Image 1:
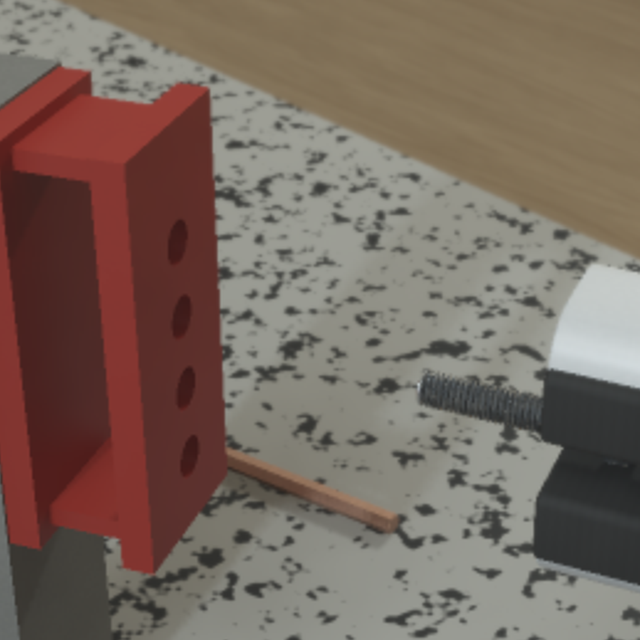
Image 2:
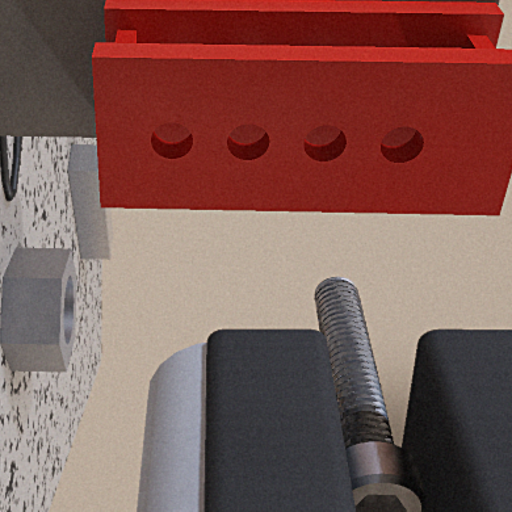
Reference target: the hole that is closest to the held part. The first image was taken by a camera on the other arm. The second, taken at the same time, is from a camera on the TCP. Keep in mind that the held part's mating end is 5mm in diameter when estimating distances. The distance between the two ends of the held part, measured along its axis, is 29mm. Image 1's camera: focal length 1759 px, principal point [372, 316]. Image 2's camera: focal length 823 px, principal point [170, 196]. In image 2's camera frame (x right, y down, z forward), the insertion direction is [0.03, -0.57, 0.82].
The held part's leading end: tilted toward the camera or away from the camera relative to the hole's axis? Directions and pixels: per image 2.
Away

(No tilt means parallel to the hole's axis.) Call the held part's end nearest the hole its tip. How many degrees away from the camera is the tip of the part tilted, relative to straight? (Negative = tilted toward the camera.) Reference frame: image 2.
4°

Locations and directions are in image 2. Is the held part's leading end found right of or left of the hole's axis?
Left

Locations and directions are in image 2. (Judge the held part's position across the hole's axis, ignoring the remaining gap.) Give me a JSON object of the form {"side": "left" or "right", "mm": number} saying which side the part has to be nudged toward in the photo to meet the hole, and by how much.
{"side": "right", "mm": 2.7}

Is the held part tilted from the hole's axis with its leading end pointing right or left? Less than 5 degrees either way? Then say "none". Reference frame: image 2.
none

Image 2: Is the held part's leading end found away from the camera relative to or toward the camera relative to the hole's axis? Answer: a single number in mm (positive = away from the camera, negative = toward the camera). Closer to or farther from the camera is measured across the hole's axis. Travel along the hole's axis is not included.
-2.2

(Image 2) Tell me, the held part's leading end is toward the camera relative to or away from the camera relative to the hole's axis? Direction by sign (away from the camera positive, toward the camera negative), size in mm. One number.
-2.2
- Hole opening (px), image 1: [181, 317]
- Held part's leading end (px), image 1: [422, 387]
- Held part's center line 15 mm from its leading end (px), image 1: [533, 413]
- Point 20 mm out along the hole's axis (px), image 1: [321, 342]
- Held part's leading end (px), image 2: [335, 293]
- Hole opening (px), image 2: [325, 143]
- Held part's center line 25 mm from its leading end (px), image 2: [371, 473]
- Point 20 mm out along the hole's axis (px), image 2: [344, 225]
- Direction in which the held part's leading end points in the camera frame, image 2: [0.05, -0.52, 0.85]
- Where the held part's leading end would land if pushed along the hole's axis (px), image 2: [304, 135]
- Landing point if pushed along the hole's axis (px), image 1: [178, 342]

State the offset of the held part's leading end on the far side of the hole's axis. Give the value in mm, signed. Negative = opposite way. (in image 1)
0.6
